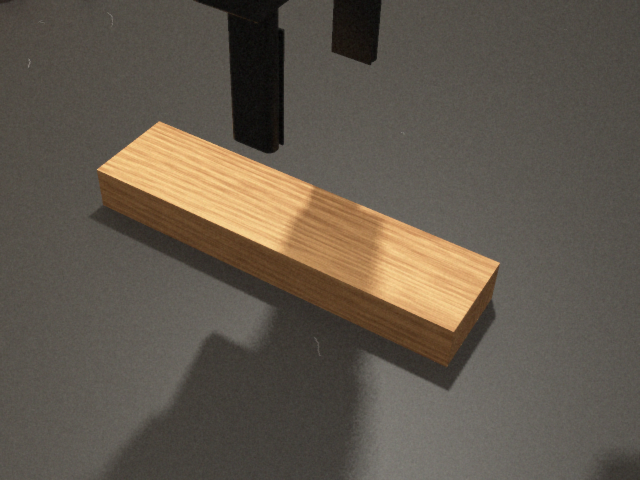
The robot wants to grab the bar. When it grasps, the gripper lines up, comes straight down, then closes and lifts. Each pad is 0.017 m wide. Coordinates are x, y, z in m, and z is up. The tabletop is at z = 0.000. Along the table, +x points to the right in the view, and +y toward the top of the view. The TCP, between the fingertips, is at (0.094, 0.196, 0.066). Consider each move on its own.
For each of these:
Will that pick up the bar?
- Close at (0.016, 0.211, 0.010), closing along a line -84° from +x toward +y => No
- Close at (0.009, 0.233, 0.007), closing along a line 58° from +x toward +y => No
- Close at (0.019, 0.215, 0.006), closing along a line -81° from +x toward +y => No
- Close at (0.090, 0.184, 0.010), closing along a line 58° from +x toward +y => Yes
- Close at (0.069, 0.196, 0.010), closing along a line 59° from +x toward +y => Yes
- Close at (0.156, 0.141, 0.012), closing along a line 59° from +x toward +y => Yes
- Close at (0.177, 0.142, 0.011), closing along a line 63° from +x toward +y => No
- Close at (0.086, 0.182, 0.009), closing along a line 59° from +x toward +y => Yes
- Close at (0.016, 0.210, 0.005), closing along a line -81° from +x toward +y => No
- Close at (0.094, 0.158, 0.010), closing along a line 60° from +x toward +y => No
